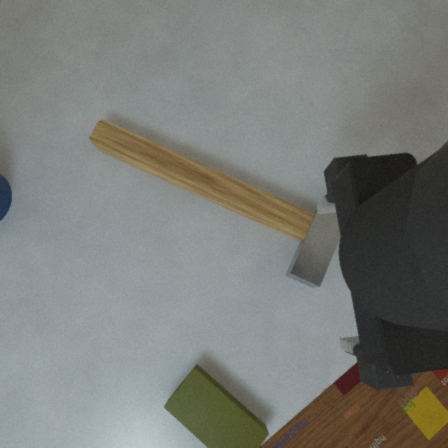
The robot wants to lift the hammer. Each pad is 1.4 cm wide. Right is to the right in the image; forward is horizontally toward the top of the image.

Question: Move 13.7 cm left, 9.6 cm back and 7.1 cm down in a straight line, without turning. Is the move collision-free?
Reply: Yes
